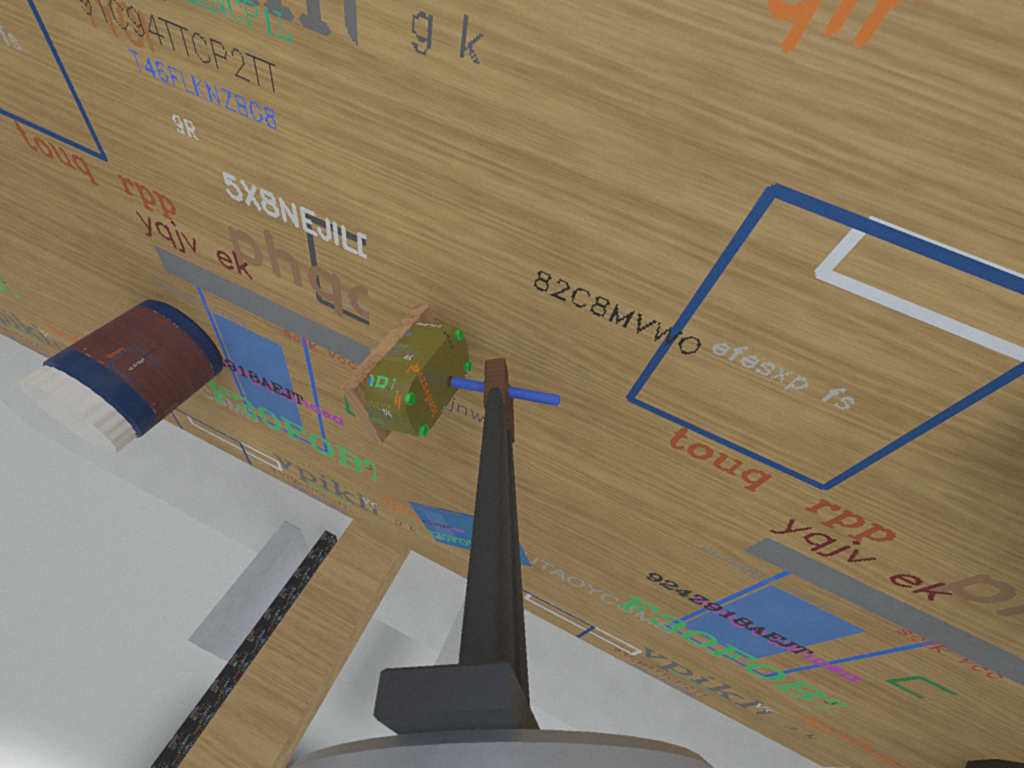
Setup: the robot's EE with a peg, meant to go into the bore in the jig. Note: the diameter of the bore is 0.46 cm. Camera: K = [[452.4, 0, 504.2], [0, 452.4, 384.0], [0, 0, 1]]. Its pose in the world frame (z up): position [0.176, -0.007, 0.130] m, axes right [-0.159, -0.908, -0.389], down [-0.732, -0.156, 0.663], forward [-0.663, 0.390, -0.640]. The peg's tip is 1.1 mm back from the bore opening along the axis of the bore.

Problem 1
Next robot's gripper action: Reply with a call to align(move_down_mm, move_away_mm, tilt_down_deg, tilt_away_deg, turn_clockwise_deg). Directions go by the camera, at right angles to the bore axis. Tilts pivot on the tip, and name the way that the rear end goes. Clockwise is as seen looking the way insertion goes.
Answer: align(0.0, 0.0, 0, 0, 0)
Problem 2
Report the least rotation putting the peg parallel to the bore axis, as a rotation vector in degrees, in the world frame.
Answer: [0, 0, 0]
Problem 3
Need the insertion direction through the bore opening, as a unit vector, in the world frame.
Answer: [0.00, 1.00, 0.00]
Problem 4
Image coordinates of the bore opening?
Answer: (450, 381)
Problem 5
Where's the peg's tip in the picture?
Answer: (452, 381)
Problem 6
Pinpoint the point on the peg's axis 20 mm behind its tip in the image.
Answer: (497, 389)
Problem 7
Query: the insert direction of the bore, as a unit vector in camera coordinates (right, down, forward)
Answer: [-0.91, -0.16, 0.39]
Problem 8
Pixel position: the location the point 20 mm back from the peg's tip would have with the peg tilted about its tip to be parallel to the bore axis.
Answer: (497, 389)
